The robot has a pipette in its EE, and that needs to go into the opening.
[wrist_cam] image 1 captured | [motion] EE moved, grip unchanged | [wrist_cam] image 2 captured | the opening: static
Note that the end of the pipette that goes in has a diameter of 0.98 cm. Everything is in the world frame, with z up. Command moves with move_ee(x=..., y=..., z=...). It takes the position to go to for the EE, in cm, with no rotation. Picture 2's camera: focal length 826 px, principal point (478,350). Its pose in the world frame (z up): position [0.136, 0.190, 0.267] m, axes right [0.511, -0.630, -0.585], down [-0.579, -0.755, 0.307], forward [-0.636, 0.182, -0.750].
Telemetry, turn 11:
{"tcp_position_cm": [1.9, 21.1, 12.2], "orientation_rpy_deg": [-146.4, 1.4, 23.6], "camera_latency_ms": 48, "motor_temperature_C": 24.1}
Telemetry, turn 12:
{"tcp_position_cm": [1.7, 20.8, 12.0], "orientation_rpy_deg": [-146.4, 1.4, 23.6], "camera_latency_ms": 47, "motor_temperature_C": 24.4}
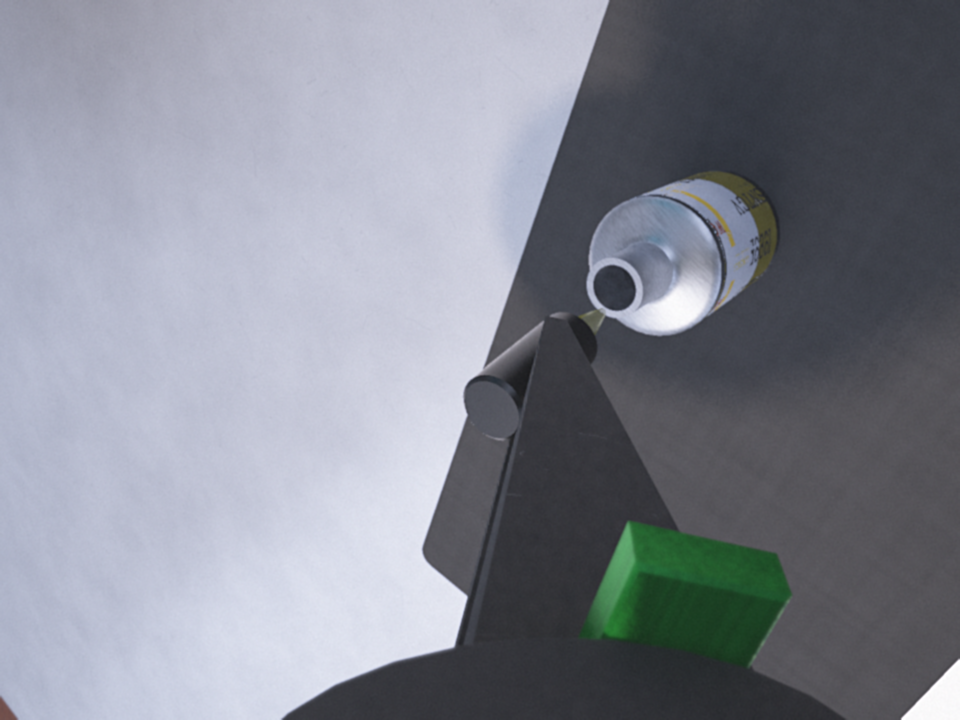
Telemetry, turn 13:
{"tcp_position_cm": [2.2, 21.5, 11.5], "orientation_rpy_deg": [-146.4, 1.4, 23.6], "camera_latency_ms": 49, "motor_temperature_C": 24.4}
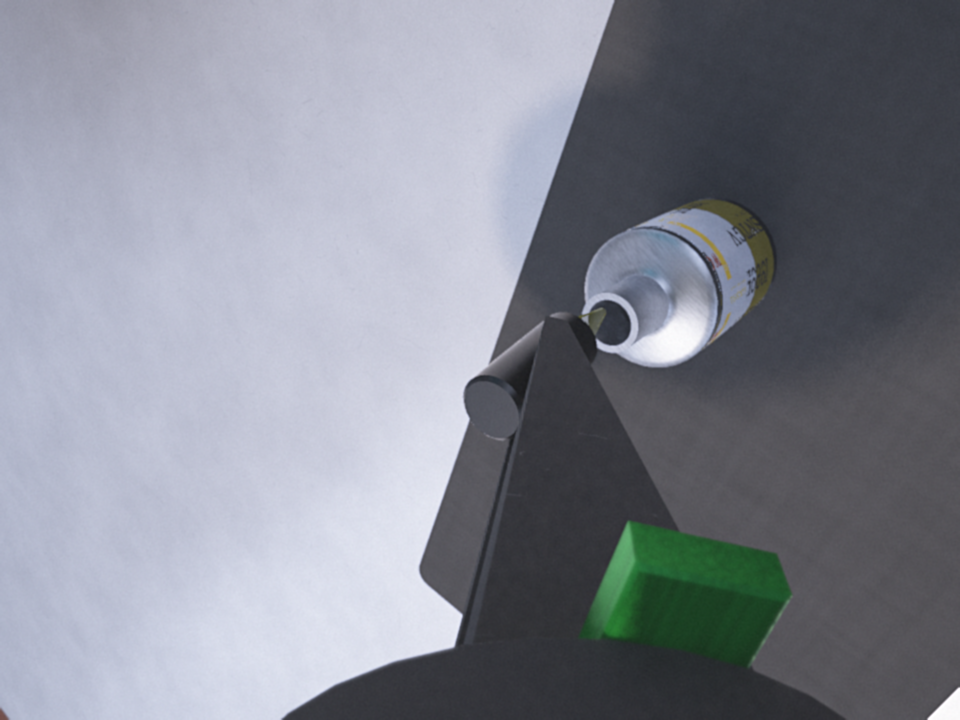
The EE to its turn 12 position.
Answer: move_ee(x=1.7, y=20.8, z=12.0)
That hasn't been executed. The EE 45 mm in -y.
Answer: move_ee(x=2.2, y=17.0, z=11.5)
